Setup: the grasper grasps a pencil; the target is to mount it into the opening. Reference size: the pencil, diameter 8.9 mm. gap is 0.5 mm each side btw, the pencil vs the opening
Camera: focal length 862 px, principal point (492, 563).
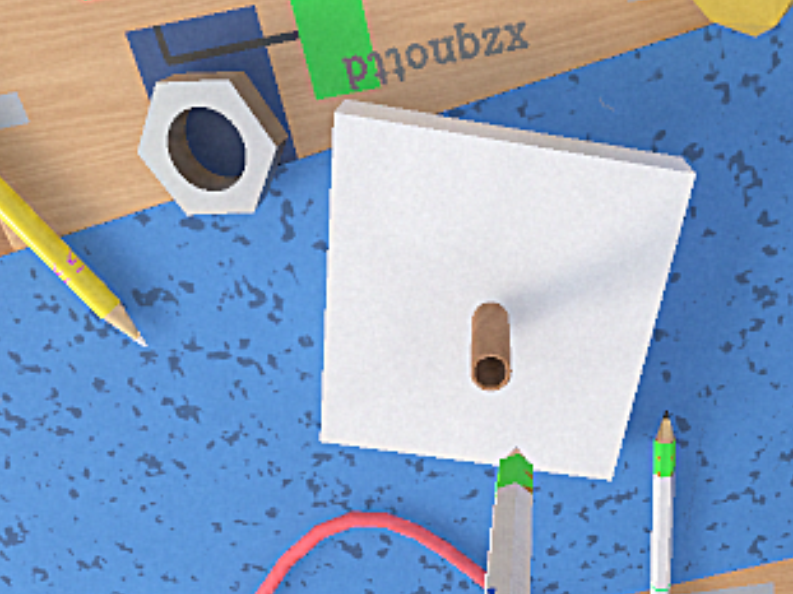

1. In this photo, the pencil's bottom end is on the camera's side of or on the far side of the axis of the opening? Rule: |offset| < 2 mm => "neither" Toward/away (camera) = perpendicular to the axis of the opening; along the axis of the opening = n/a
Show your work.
Leading end at (516, 449), opening at (490, 372)
Gap along the axis ≈ 64.0 mm
Pushed straight in, it lands at (510, 346)
Its miss has a component of 25.3 px towards the camera
Scale that way ≈ 3.09 px/mm
Offset = 25.3 / 3.09 = 8.2 mm
Final answer: Camera's side
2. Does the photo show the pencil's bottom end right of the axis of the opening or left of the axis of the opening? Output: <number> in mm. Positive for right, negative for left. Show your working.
Leading end at (516, 449), opening at (490, 372)
Gap along the axis ≈ 64.0 mm
Pushed straight in, it lands at (510, 346)
Its miss has a component of 20.8 px right
Scale that way ≈ 3.27 px/mm
Offset = 20.8 / 3.27 = 6.4 mm
Final answer: +6.4
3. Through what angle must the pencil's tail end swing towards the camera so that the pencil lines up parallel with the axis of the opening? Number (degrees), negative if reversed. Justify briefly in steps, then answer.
If it were straight, the pencil would be seen about 29° from end-on
It's seen about 23° from end-on
Its tail end leans 29 - 23 = 6° towards the camera, so its leading end points away from the camera
Final answer: -6
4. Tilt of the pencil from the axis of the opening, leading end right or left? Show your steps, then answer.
Leading end at (516, 449)
50 mm back along its center line: (509, 549)
If it were straight, that would be at (523, 572)
The difference has a component of 13.2 px left
At about 5.13 px/mm, that's 13.2 / 5.13 = 2.6 mm
Its tail end leans asin(2.6 / 50) = 3° that way, so its leading end points right
Final answer: Right
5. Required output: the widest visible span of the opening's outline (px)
32 px
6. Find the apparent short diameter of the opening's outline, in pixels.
30 px
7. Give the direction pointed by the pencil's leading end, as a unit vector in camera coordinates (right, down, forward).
[0.05, -0.50, 0.86]
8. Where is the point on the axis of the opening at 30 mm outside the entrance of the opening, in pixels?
(491, 416)
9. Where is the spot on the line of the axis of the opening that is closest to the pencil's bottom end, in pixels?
(491, 479)
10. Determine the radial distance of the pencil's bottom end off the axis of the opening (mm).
10.4 mm
